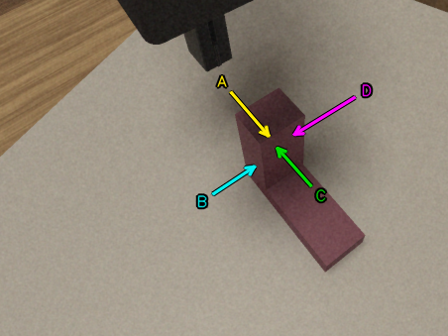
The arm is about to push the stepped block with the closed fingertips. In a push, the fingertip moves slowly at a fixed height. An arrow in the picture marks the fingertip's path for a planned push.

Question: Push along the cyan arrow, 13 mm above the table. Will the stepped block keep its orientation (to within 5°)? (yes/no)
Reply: no
